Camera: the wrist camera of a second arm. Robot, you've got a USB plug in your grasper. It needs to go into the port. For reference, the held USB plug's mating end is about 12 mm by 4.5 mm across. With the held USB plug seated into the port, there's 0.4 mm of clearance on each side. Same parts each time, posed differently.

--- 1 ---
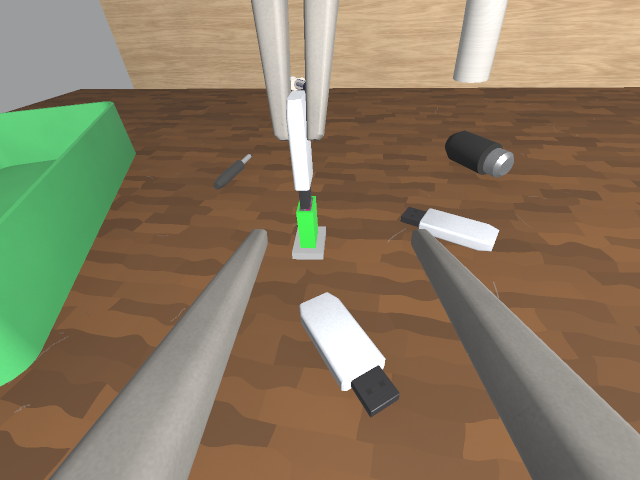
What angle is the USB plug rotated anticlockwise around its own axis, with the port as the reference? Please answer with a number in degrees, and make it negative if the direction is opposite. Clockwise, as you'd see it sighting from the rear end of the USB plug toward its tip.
0

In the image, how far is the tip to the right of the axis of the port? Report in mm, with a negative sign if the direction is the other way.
0.0

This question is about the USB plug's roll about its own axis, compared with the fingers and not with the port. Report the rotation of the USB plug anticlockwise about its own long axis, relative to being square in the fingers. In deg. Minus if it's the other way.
0

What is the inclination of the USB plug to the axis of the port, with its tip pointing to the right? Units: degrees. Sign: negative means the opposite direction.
0

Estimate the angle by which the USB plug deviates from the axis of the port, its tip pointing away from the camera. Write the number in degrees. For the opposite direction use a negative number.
0

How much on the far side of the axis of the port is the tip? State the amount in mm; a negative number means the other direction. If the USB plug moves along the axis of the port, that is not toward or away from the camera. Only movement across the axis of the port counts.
0.0
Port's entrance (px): x=306, y=203
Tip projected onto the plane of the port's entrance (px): x=306, y=203
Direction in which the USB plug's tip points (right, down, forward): [0.05, 0.78, 0.62]
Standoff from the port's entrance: 0.6 mm

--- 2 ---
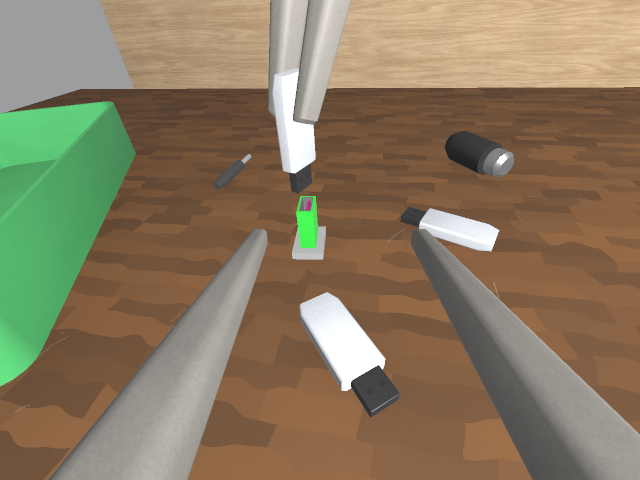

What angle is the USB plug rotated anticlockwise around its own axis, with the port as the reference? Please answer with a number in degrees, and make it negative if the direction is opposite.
-29

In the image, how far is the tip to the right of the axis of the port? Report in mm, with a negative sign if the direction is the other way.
-1.4

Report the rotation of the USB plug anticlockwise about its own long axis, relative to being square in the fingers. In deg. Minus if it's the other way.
9

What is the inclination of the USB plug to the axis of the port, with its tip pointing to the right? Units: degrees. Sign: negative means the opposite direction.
0

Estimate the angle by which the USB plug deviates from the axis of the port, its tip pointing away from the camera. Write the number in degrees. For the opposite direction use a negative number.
0

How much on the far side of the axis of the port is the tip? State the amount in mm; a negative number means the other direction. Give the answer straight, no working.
1.6
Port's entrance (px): x=306, y=203
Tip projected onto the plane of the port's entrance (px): x=303, y=202
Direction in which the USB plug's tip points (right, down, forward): [0.04, 0.78, 0.62]
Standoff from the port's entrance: 8.8 mm

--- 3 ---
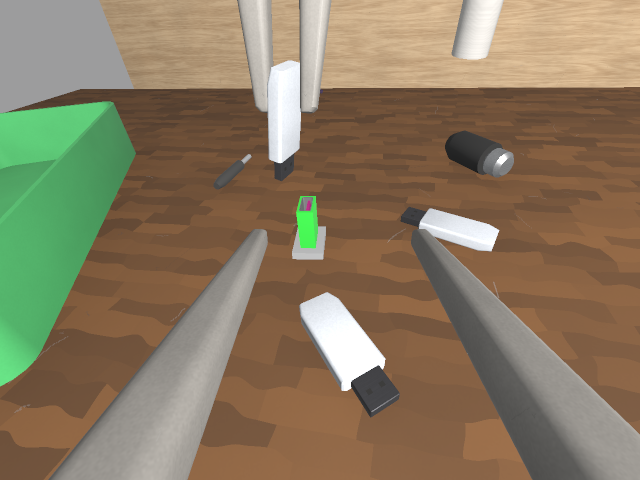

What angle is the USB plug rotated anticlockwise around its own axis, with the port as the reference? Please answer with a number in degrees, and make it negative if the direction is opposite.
-22

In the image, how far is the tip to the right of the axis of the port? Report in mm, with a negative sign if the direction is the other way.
-9.6

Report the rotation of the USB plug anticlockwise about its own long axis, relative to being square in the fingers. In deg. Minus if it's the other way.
-23

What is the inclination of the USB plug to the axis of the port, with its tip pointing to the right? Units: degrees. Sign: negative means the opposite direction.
-8

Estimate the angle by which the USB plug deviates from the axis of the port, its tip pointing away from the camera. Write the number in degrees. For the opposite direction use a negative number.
8

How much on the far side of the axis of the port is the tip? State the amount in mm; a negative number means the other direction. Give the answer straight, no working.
12.1
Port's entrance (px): x=306, y=203
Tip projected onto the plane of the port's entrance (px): x=286, y=194
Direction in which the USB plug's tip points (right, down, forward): [-0.11, 0.70, 0.71]
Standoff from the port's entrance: 11.5 mm

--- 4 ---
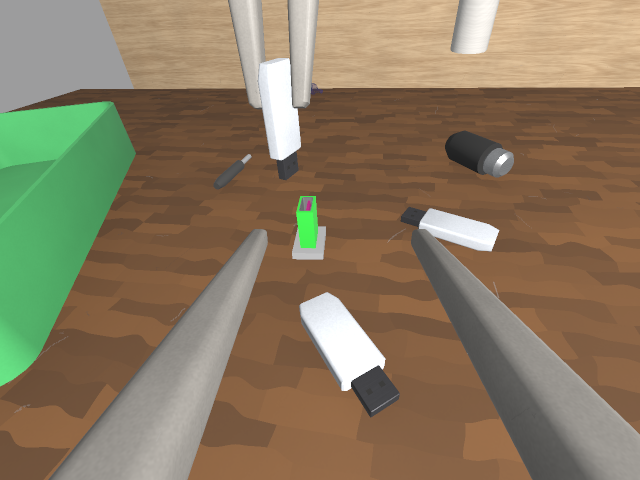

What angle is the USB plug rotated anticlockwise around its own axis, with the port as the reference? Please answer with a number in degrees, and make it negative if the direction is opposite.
-24

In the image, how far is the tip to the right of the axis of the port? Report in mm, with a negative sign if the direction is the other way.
-7.2

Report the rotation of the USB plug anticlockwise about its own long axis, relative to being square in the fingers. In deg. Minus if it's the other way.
-24

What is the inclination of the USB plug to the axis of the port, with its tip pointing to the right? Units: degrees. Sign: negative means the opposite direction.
0

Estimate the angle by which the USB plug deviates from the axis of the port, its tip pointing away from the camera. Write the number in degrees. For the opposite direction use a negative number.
0

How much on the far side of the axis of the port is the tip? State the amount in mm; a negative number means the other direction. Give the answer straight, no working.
11.2
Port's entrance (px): x=306, y=203
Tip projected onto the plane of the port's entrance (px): x=291, y=194
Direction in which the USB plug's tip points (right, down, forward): [0.04, 0.78, 0.63]
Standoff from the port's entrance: 11.7 mm

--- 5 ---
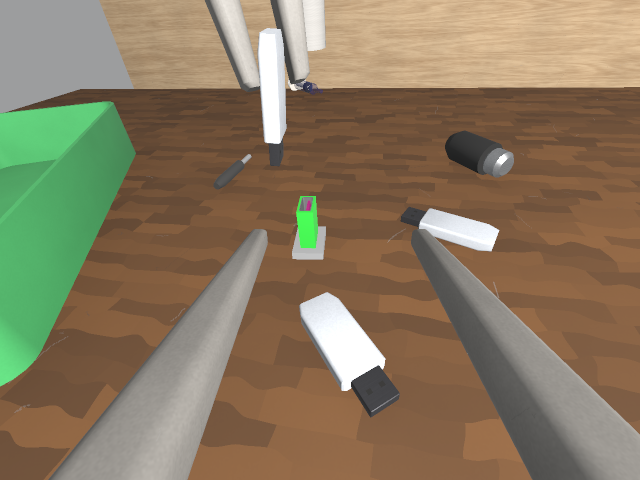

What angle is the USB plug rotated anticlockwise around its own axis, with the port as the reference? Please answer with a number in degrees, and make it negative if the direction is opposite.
1

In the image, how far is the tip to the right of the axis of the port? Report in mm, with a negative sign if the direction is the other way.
-11.7

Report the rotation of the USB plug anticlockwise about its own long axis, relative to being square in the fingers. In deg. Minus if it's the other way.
-31

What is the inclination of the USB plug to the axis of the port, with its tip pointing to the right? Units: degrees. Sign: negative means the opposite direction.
-5

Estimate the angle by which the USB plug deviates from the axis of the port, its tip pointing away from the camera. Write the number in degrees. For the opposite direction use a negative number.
3

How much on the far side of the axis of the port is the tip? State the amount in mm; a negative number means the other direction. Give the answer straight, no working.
5.0
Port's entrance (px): x=306, y=203
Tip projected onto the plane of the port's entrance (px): x=283, y=201
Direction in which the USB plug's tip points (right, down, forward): [-0.05, 0.76, 0.65]
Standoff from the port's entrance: 22.8 mm

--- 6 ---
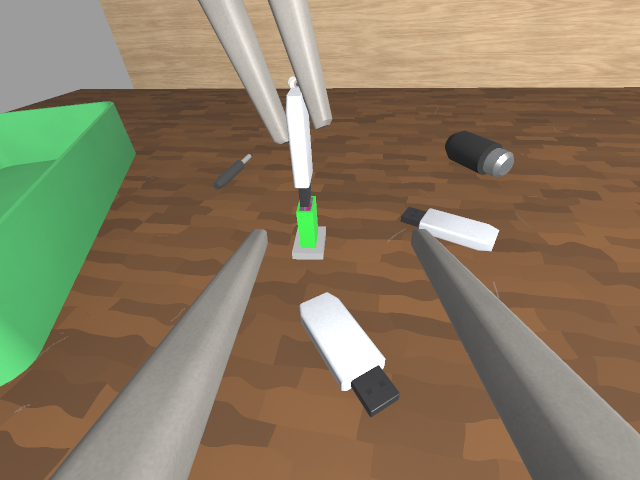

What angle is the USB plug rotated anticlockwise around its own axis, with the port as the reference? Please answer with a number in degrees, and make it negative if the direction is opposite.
0

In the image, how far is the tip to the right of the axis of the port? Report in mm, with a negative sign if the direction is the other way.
0.0

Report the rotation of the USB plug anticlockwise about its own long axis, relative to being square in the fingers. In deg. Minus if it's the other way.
7

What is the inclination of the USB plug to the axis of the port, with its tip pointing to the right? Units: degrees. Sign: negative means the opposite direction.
0

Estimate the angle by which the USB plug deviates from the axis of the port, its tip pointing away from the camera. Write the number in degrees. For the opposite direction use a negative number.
0

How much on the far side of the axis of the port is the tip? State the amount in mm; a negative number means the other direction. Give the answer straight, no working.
0.1
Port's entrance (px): x=306, y=203
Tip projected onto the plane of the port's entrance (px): x=306, y=203
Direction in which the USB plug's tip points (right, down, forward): [0.04, 0.78, 0.62]
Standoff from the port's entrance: 1.9 mm

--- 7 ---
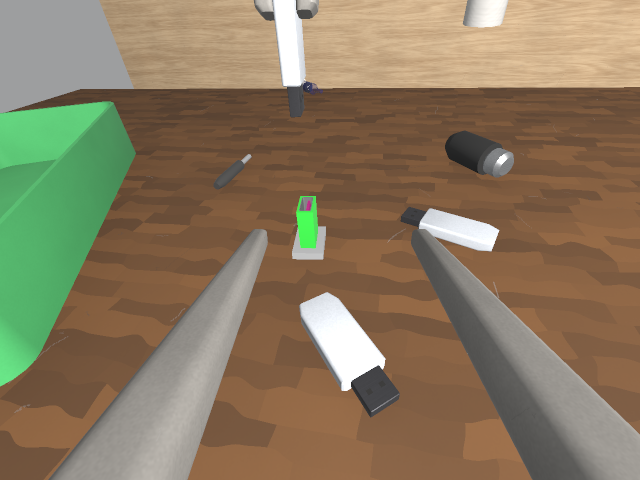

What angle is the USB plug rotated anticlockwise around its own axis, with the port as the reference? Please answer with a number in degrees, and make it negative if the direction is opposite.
0

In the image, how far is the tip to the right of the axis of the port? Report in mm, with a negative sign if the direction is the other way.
0.0

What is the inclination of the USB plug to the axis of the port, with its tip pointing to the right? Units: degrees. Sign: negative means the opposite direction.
0

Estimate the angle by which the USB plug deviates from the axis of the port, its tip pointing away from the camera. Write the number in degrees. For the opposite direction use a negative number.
0

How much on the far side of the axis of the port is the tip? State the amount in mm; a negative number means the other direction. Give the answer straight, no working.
0.0
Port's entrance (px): x=306, y=203
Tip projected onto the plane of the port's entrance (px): x=306, y=203
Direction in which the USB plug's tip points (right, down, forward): [0.04, 0.78, 0.62]
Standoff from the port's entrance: 45.1 mm

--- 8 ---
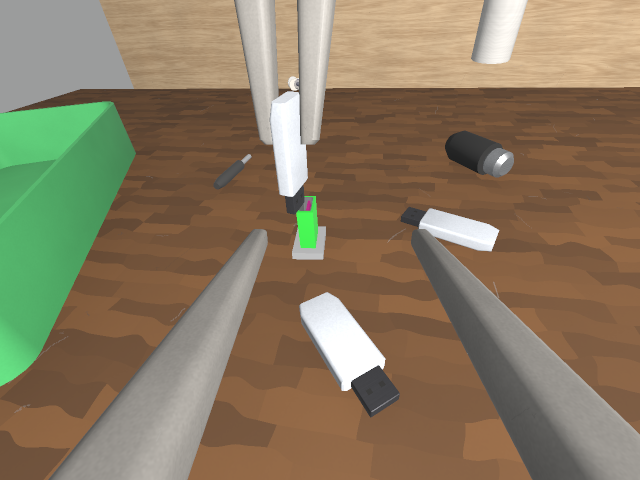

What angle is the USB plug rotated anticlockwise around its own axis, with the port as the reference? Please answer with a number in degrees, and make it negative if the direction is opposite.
-16

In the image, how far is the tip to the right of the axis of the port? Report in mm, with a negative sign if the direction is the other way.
-5.3

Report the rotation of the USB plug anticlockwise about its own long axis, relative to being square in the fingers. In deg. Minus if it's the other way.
-14

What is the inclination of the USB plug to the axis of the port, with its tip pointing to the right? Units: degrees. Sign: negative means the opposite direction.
-1

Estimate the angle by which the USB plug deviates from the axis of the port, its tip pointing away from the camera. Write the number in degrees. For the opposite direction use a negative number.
3

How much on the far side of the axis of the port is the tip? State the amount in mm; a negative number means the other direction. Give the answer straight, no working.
-5.6
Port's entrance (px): x=306, y=203
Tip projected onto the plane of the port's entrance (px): x=296, y=210
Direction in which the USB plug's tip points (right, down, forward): [0.02, 0.75, 0.66]
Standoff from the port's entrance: 2.0 mm
